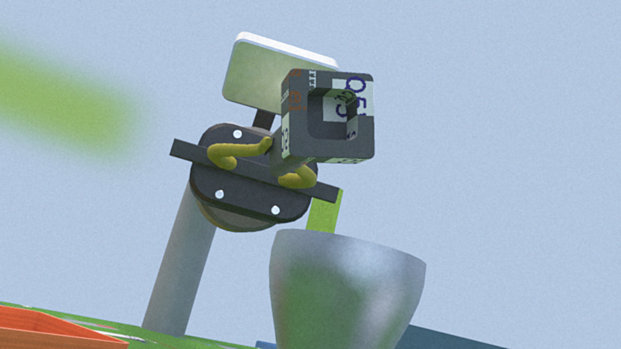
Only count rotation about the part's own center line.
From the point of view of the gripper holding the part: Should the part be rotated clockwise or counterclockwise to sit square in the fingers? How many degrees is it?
counterclockwise, 15.5°

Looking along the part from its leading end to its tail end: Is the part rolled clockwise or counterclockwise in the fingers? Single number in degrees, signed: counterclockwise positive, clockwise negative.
15.5

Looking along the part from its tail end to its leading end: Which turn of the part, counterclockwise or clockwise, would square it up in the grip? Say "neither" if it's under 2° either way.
counterclockwise

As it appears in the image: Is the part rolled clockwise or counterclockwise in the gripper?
counterclockwise

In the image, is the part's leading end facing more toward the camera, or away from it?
toward
